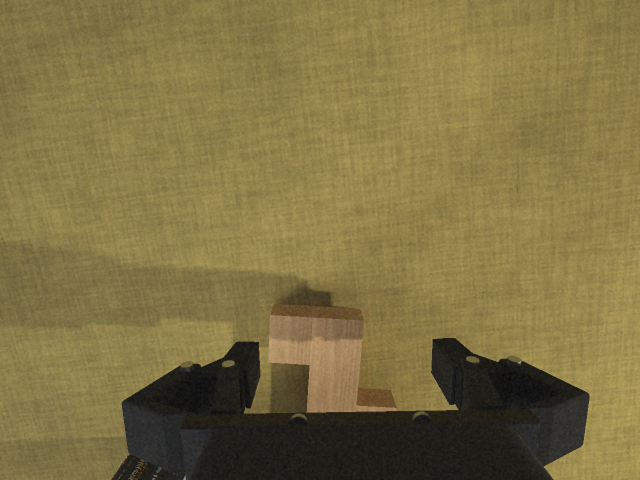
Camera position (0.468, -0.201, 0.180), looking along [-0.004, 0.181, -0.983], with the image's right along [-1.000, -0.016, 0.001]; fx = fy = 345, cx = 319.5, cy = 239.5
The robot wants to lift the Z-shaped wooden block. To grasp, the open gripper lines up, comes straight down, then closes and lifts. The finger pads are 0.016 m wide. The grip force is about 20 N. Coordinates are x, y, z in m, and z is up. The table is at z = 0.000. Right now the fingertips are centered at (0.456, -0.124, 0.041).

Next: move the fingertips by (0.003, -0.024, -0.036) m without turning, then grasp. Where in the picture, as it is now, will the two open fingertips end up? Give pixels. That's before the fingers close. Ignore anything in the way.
(265, 282) and (407, 279)

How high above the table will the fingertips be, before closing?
0.005 m

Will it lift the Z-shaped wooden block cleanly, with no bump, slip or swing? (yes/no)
no

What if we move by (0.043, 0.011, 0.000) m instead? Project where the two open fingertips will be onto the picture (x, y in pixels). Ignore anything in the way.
(163, 380) and (333, 377)

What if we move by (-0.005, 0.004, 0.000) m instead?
(271, 367) and (442, 364)

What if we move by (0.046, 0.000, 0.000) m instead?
(155, 357) and (327, 354)

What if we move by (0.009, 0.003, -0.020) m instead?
(248, 342) and (400, 340)

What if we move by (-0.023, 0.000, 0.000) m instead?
(312, 359) and (483, 356)

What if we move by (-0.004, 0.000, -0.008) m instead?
(270, 349) and (434, 347)

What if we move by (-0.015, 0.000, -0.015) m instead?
(296, 342) and (452, 339)
